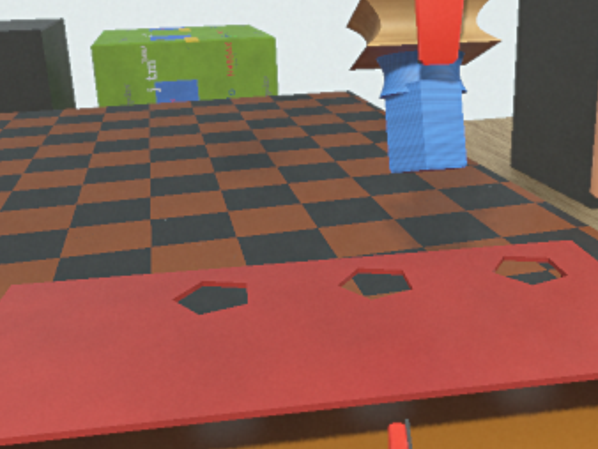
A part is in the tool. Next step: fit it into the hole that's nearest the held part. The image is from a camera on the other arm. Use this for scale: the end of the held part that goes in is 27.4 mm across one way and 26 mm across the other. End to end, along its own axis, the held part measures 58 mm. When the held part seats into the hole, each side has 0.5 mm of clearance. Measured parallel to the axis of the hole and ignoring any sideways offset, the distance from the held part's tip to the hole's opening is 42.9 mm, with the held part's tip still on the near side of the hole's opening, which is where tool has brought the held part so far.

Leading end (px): (428,170)
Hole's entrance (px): (376,282)
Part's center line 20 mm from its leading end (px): (424,115)
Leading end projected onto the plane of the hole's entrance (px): (427,278)

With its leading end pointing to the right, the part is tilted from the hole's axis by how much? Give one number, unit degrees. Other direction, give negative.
4

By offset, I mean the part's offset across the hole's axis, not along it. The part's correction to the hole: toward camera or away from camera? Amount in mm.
Toward camera, 3 mm.

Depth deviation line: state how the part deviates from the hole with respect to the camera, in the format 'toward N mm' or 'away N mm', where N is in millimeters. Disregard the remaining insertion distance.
away 3 mm

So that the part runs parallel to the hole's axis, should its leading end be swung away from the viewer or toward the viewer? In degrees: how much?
18 degrees away

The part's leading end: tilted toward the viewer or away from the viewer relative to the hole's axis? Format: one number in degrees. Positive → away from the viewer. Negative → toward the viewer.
-18
